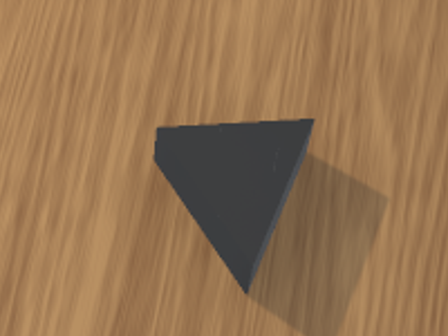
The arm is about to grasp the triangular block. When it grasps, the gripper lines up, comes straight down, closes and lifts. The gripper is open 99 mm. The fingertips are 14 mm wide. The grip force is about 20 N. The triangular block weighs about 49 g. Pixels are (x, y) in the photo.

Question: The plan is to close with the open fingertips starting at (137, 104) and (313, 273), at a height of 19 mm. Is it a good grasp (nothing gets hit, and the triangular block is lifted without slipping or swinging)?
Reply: Yes.
